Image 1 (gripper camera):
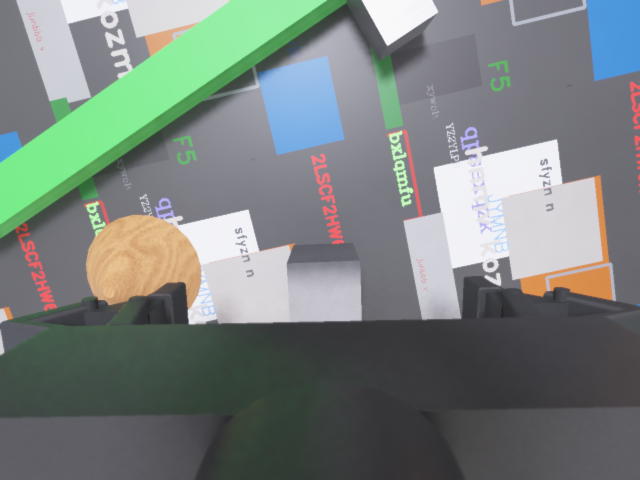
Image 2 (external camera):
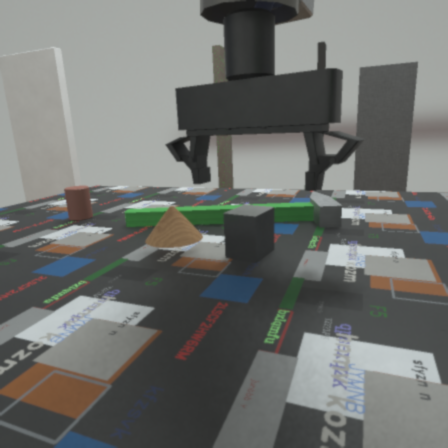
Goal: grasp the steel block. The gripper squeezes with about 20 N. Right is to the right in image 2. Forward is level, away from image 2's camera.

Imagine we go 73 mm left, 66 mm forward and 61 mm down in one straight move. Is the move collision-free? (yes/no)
no
